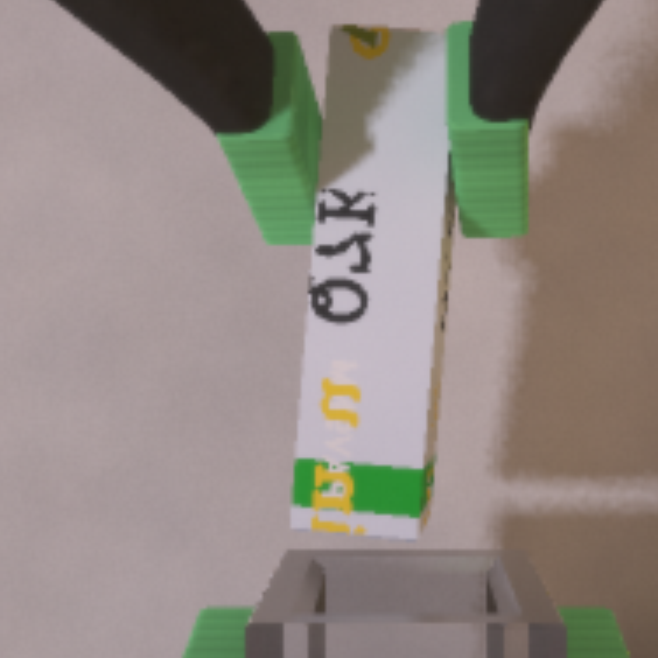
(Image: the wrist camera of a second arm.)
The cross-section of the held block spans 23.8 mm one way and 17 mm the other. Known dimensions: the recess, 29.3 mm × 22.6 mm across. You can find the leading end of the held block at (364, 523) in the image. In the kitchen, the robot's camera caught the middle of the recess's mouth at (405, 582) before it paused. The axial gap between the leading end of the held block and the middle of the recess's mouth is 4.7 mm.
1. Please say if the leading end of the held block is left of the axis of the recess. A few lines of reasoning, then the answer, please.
Leading end at (364, 523), recess at (405, 582)
Gap along the axis ≈ 4.7 mm
Pushed straight in, it lands at (364, 556)
Its miss has a component of 41.4 px left
Scale that way ≈ 7.41 px/mm
Offset = 41.4 / 7.41 = 5.6 mm
So: Yes
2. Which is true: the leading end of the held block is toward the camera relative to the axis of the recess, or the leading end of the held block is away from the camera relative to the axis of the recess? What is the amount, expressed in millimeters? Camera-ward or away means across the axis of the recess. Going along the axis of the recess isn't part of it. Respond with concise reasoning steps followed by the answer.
Leading end at (364, 523), recess at (405, 582)
Gap along the axis ≈ 4.7 mm
Pushed straight in, it lands at (364, 556)
Its miss has a component of 25.7 px away from the camera
Scale that way ≈ 1.56 px/mm
Offset = 25.7 / 1.56 = 16.5 mm
So: Away, 16.5 mm
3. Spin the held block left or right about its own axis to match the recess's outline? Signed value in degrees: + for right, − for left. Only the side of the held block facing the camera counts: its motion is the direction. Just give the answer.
5
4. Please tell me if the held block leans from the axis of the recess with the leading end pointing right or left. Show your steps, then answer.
Leading end at (364, 523)
50 mm back along its center line: (393, 172)
If it were straight, that would be at (364, 170)
The difference has a component of 28.7 px right
At about 7.07 px/mm, that's 28.7 / 7.07 = 4.1 mm
Its back end leans asin(4.1 / 50) = 5° that way, so its leading end points left
So: Left
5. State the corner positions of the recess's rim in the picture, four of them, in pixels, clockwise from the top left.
(325, 558), (486, 558), (503, 610), (308, 610)
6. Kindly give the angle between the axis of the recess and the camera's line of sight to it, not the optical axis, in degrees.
77°
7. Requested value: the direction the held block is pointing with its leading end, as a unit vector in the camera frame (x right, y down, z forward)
[-0.08, 1.00, 0.00]
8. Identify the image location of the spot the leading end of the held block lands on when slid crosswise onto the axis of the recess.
(405, 545)
